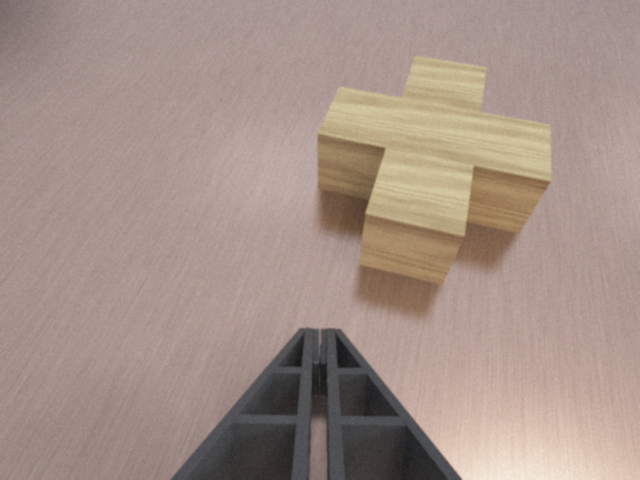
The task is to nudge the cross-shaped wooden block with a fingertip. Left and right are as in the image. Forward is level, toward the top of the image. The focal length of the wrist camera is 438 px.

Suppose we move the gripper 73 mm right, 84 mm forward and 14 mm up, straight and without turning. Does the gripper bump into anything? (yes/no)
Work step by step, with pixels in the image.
Path of the gripper's tip: (319, 343) to (513, 117)
Height above the table: 6 mm to 19 mm
After 33 mm, a finger hits the cross-shaped wooden block at (407, 249).
Answer: yes
